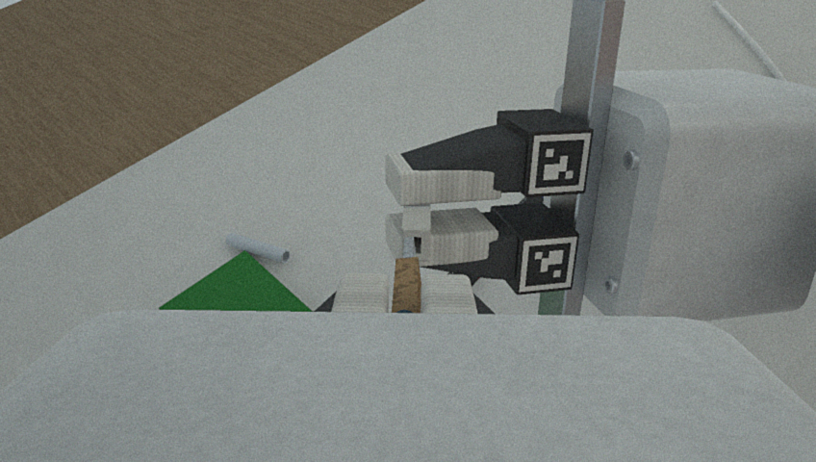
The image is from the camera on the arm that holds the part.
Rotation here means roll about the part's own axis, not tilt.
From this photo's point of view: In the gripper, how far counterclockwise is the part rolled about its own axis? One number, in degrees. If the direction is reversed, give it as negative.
+7
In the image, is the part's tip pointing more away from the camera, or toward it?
Away
